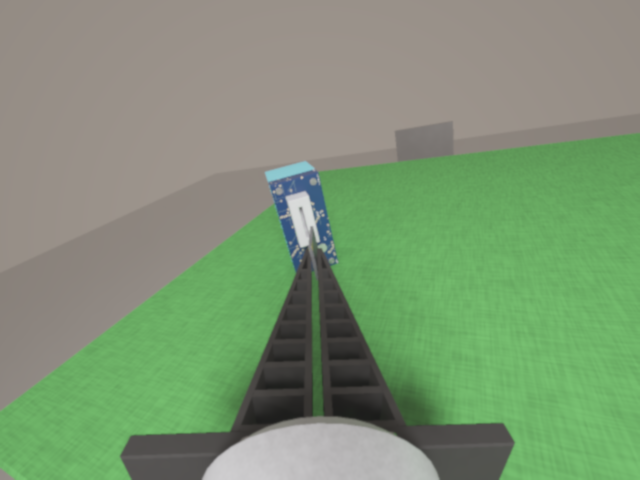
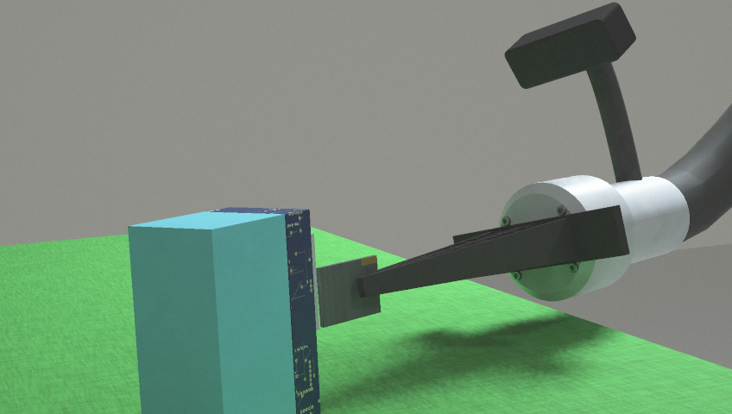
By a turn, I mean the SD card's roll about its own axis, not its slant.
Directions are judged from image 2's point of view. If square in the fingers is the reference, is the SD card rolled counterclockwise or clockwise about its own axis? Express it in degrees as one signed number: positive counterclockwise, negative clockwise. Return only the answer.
-11
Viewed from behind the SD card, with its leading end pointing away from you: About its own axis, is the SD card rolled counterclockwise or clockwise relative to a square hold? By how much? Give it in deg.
counterclockwise, 11°
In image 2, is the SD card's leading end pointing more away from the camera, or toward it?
toward
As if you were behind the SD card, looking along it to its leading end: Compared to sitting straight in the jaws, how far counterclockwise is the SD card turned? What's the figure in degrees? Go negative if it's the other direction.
+11
